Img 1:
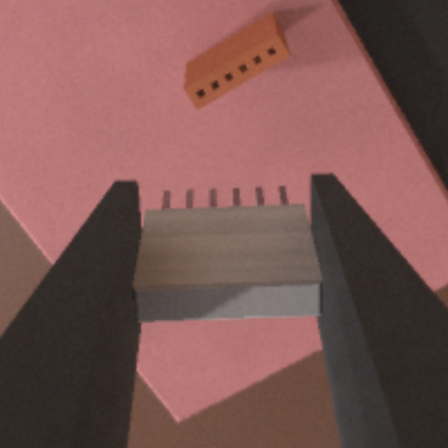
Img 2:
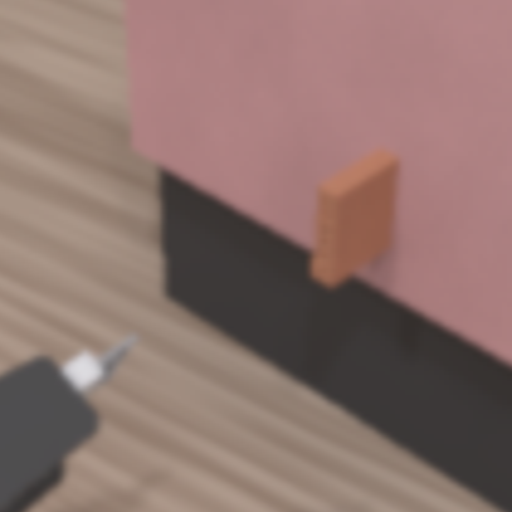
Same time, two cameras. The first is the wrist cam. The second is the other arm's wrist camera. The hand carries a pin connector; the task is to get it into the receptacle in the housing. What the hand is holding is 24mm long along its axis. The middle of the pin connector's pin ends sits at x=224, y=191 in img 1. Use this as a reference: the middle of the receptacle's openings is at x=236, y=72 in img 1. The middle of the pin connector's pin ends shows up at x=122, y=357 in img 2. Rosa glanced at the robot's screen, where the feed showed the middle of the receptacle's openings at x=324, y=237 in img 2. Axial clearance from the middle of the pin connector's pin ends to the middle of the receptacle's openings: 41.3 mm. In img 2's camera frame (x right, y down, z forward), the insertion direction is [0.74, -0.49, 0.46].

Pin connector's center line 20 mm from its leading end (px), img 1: x=227, y=278
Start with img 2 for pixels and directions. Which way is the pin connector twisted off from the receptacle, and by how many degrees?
Clockwise, 29.9°
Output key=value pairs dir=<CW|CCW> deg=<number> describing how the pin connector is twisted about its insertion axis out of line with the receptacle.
dir=CW deg=29.9
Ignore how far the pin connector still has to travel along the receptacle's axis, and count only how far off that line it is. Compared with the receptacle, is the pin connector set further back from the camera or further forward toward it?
Further forward
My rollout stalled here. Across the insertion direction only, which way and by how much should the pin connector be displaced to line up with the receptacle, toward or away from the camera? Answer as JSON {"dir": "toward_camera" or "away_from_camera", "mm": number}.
{"dir": "away_from_camera", "mm": 2.0}
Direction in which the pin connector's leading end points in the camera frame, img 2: [0.72, -0.52, 0.46]
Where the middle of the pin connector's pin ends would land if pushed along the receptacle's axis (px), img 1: x=222, y=77
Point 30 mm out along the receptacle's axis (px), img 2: x=180, y=329
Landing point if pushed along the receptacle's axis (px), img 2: x=328, y=227
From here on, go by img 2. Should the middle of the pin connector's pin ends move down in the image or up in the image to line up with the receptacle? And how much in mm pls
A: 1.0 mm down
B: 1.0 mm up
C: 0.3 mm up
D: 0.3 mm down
A
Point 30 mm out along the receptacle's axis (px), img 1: x=241, y=147
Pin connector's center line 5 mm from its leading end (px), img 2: x=95, y=375
